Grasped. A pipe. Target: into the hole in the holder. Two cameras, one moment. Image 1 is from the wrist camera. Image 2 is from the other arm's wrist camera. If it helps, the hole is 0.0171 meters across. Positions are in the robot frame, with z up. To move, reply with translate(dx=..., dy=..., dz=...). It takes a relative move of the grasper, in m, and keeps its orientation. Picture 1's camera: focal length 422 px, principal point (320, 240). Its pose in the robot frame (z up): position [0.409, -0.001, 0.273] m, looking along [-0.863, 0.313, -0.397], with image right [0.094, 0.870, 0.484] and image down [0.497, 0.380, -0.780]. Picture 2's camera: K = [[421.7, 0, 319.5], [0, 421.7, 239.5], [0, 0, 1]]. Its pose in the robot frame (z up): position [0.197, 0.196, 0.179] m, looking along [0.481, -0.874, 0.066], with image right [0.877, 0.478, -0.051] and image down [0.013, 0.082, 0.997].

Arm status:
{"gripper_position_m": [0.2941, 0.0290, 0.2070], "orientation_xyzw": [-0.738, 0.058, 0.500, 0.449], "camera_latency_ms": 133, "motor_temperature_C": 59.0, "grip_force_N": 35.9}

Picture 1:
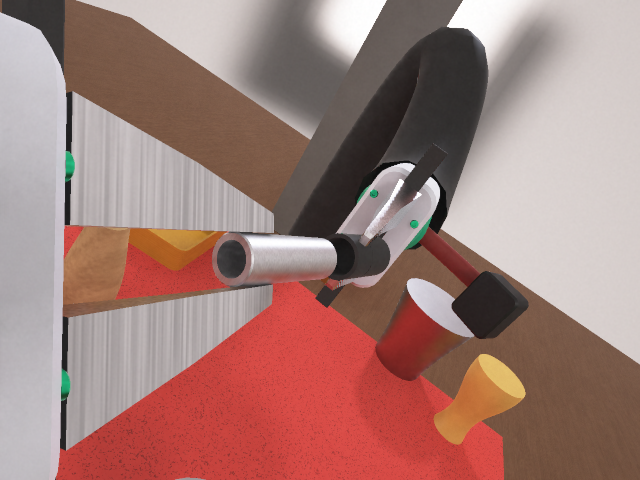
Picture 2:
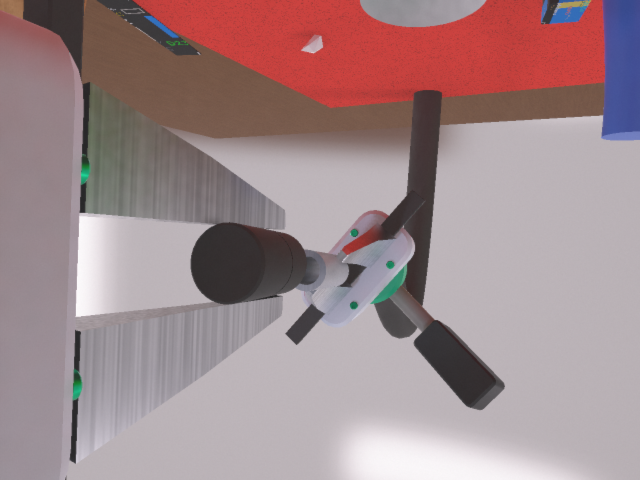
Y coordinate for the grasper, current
0.0290 m

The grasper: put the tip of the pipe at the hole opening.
translate(dx=-0.0181, dy=0.0140, dz=-0.0049)

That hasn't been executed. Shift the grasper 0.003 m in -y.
translate(dx=0.0000, dy=-0.0030, dz=0.0000)
